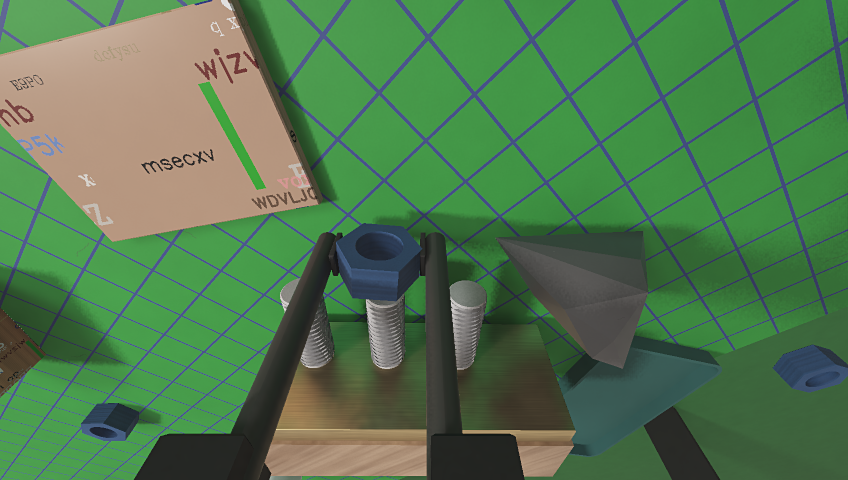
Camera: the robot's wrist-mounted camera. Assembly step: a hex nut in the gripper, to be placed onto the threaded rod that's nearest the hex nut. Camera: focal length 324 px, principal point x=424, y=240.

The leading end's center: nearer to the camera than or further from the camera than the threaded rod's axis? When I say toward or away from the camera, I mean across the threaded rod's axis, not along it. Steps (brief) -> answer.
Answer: Leading end at x=378, y=274, threaded rod at x=384, y=291
Gap along the axis ≈ 13.2 mm
Pushed straight on, it lands at x=380, y=294
Its miss has a component of 2.7 px nearer to the camera
Scale that way ≈ 1.48 px/mm
Offset = 2.7 / 1.48 = 1.8 mm
Answer: nearer

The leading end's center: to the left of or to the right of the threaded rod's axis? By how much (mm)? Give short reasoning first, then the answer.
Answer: Leading end at x=378, y=274, threaded rod at x=384, y=291
Gap along the axis ≈ 13.2 mm
Pushed straight on, it lands at x=380, y=294
Its miss has a component of 4.9 px to the left
Scale that way ≈ 2.07 px/mm
Offset = 4.9 / 2.07 = 2.4 mm
Answer: 2.4 mm left

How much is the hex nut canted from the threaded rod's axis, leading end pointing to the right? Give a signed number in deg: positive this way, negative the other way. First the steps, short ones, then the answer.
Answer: Leading end at x=378, y=274
10 mm back along its center line: x=379, y=257
If it were straight, that would be at x=377, y=257
The difference has a component of 1.5 px to the right
At about 2.28 px/mm, that's 1.5 / 2.28 = 0.7 mm
Its back end leans asin(0.7 / 10) = 4° that way, so its leading end points to the left
Answer: -4
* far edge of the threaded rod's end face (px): x=384, y=279
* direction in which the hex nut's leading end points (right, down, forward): [-0.10, 0.80, 0.59]
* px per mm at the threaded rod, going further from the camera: 1.5
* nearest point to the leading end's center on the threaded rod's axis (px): x=383, y=271
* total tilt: 4 deg
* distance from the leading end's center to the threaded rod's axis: 3.0 mm
